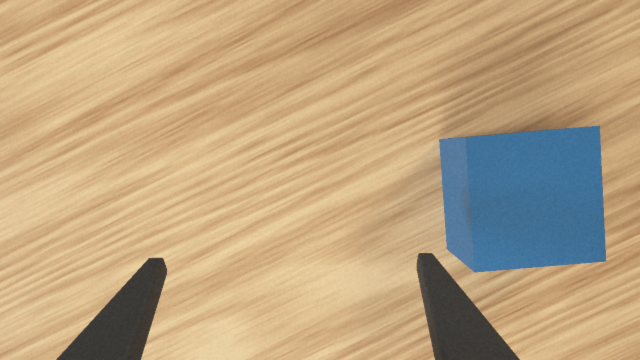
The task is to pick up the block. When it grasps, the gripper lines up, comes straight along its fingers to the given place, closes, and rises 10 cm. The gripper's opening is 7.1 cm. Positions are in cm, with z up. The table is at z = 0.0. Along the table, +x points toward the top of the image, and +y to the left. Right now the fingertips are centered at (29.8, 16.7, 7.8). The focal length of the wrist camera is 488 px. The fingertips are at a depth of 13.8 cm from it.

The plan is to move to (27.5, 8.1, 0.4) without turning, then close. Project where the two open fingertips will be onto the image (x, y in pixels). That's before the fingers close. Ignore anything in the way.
(418, 275) and (582, 272)

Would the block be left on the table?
Yes.

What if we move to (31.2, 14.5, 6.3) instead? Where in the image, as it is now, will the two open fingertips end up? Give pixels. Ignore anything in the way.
(249, 209) and (478, 205)

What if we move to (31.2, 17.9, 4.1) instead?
(163, 200) and (361, 197)

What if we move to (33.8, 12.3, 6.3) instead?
(321, 125) and (553, 120)

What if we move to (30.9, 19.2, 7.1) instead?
(86, 221) and (326, 217)

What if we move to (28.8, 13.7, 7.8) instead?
(269, 299) and (520, 295)

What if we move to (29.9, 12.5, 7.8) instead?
(313, 262) and (566, 258)

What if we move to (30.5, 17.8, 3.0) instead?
(177, 216) and (363, 213)
